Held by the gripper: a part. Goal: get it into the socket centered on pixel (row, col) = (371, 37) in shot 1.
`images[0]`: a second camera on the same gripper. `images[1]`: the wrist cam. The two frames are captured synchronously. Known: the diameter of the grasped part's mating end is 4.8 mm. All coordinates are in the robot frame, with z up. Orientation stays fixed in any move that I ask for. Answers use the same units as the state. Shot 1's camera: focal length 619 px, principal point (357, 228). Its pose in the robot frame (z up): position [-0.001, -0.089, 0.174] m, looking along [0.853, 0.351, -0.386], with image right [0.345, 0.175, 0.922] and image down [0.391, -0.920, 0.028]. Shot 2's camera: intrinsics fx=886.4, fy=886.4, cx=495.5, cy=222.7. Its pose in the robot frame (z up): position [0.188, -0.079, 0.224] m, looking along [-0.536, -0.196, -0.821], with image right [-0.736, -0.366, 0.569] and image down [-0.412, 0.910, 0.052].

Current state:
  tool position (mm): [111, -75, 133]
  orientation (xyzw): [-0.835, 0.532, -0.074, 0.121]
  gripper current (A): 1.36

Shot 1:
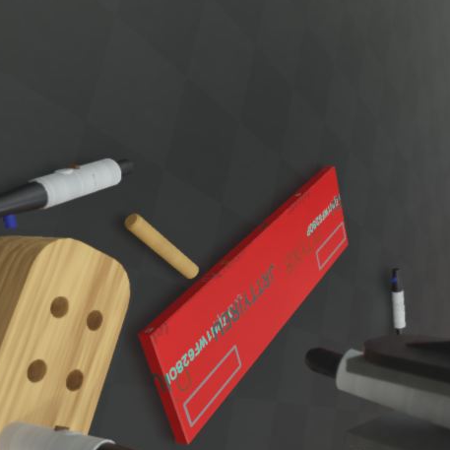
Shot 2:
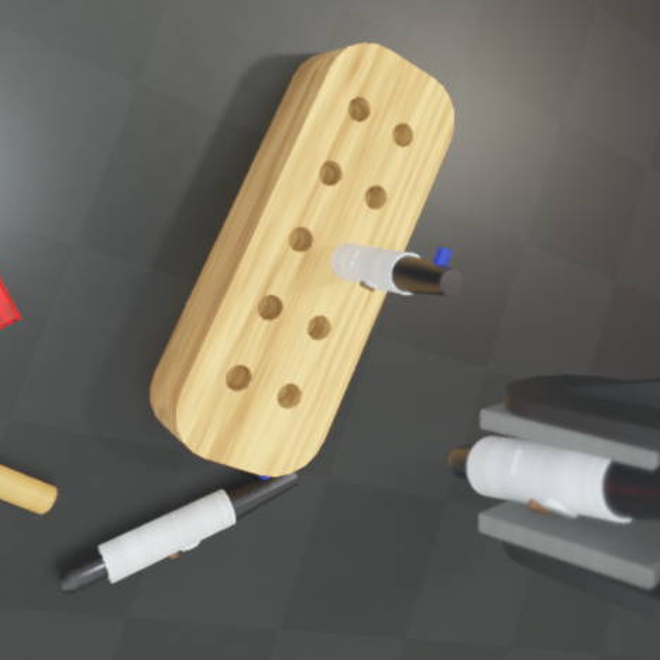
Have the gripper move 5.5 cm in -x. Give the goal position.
[56, -75, 133]
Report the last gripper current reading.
1.36 A
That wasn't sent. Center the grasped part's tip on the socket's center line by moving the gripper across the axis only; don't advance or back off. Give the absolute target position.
[108, -86, 133]
